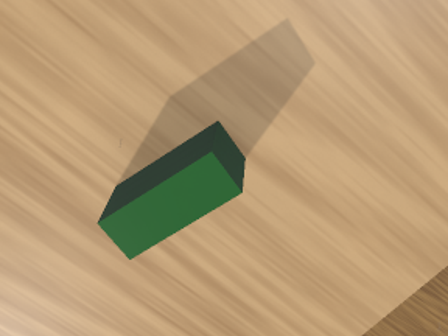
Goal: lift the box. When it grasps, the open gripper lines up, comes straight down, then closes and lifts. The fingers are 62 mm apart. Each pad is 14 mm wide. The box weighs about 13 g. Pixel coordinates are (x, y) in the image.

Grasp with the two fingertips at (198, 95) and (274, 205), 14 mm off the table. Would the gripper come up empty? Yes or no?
No
